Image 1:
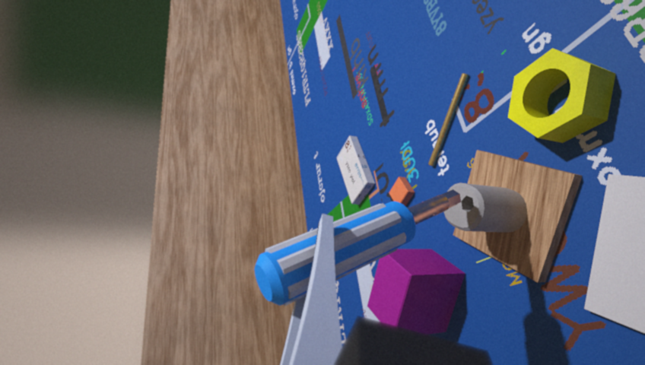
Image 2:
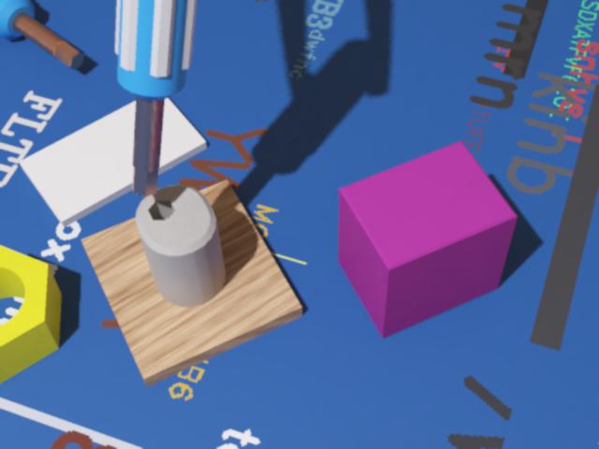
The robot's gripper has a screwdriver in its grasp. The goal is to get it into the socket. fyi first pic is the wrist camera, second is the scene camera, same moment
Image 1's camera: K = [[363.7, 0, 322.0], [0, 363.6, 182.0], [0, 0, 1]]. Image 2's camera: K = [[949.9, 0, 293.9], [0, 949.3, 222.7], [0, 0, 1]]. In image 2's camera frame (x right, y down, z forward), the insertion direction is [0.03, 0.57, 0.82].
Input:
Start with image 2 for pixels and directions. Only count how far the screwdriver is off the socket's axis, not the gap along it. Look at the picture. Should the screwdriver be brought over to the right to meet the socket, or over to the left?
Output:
right
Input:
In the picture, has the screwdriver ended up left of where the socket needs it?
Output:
Yes
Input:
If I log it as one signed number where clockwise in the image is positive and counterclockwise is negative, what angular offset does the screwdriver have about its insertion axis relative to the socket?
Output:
16°
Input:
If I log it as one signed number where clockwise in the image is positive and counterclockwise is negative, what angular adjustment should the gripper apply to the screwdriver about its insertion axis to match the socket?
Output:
-16°
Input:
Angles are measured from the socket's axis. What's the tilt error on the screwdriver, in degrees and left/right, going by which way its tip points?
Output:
15° left
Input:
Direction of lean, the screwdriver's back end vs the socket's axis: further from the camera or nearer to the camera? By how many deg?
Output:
further, 15°
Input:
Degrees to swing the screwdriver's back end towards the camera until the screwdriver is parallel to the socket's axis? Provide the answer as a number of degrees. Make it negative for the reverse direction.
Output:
+15
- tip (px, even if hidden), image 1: (454, 197)
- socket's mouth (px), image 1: (467, 203)
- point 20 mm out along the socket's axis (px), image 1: (438, 201)
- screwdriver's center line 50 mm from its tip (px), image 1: (383, 229)
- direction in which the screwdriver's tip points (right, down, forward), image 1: [0.82, -0.26, 0.50]
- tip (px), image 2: (144, 190)
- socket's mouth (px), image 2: (161, 210)
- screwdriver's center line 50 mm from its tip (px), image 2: (153, 49)
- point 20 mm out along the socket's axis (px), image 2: (152, 173)
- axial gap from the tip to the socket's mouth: 11.5 mm
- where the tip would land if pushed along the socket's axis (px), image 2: (150, 211)
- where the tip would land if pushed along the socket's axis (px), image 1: (471, 198)
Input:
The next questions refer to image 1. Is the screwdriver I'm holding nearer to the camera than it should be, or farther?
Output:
It's nearer than it should be.
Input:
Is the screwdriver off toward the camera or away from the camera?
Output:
toward the camera
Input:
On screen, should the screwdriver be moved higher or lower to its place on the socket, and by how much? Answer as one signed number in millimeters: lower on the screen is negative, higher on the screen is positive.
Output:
-3.0 mm
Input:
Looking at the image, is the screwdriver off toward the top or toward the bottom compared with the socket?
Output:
It's off toward the top of the image.
